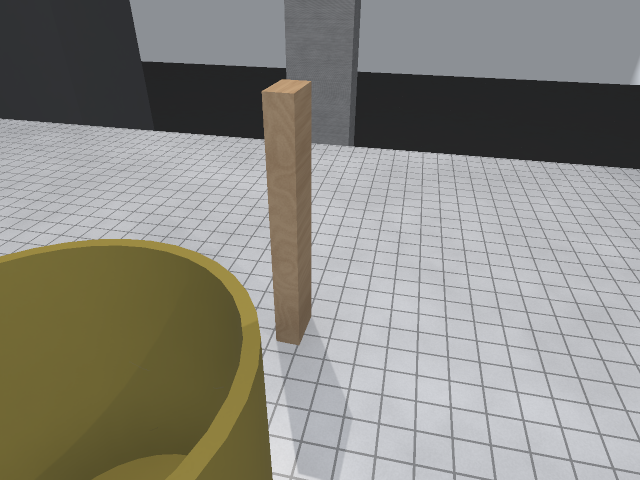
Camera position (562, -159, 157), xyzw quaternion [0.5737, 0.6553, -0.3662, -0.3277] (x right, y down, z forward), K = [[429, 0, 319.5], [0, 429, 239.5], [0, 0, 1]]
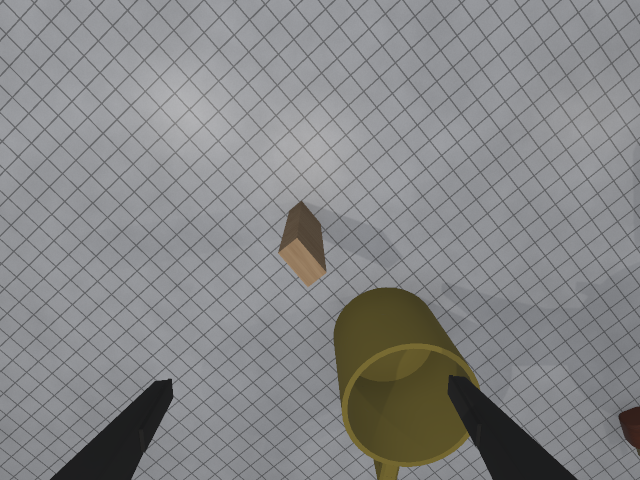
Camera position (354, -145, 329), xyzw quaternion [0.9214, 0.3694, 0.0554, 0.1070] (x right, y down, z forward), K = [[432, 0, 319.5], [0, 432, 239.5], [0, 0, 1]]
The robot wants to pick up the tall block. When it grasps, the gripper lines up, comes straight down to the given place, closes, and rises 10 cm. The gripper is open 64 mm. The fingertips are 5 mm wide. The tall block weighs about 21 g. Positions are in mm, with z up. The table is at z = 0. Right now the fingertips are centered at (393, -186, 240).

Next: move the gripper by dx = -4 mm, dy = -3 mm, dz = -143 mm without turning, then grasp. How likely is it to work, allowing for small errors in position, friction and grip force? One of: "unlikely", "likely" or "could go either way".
could go either way

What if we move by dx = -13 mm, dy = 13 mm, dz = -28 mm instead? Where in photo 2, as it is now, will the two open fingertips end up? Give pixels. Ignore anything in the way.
(197, 274) and (421, 272)

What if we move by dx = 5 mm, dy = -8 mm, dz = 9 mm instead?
(157, 448) and (450, 443)

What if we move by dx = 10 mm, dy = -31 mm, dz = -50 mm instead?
(182, 380) and (360, 377)

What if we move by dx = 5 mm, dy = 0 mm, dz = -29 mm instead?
(215, 341) and (428, 339)

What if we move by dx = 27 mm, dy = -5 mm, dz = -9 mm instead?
(251, 442) and (490, 438)

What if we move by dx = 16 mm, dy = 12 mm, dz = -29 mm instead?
(269, 340) and (482, 337)

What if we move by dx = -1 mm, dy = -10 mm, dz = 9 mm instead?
(127, 440) and (424, 435)

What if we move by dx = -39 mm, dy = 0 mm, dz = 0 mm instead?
(30, 277) and (328, 275)
